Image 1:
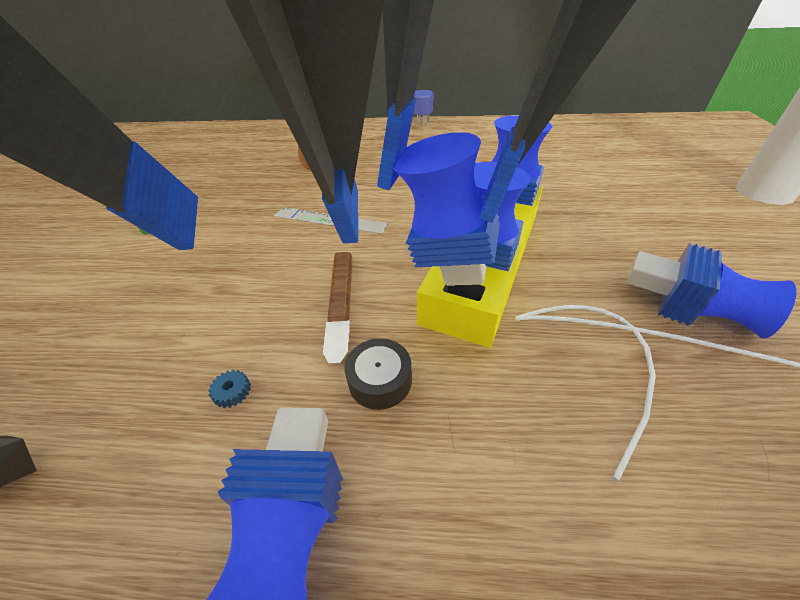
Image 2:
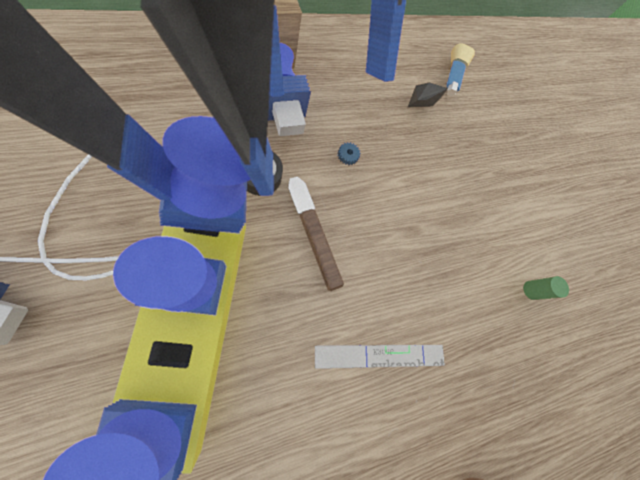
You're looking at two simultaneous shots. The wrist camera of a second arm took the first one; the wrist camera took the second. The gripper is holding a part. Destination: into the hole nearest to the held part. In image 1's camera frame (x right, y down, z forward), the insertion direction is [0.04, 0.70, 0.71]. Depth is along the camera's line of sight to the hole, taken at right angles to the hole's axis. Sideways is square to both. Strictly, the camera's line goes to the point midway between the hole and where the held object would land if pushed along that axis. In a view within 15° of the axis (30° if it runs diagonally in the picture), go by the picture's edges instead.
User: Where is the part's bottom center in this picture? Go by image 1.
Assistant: [465, 277]
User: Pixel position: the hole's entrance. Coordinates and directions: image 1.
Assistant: [464, 288]
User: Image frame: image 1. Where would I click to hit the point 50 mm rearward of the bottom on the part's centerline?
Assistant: [448, 209]
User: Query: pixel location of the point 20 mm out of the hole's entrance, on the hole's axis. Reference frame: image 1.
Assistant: [467, 264]
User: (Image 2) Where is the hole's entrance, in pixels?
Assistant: [202, 225]
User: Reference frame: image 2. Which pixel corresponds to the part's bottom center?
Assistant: [200, 220]
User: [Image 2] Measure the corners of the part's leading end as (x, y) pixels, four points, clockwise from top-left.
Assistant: [183, 209], [218, 213], [217, 231], [181, 227]
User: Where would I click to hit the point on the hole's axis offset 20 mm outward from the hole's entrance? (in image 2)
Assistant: [197, 215]
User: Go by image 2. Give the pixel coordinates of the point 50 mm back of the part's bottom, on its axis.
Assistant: [208, 184]
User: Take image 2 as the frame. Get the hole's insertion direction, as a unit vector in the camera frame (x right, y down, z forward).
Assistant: [-0.20, 0.28, 0.94]
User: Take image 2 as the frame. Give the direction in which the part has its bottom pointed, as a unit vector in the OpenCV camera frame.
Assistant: [-0.43, 0.34, 0.84]
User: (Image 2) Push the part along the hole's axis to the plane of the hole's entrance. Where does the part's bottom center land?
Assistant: [203, 225]
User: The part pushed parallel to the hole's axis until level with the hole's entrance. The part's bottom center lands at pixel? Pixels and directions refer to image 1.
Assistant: [463, 288]
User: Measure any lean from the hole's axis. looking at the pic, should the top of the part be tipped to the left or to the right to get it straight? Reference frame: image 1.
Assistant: right
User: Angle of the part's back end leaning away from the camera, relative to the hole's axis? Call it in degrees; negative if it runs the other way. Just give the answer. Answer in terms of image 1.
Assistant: -4
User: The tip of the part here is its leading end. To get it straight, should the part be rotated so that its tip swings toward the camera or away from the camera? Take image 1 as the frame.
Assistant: Toward the camera
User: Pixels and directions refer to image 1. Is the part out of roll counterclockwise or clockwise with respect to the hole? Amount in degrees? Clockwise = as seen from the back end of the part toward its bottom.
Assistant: Counterclockwise, 9 deg
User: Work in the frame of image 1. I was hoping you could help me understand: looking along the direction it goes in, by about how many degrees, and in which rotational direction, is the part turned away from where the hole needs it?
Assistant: 9° counterclockwise
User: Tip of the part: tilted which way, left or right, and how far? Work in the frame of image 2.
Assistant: 15° to the left
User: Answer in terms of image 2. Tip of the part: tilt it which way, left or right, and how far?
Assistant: 15° to the right
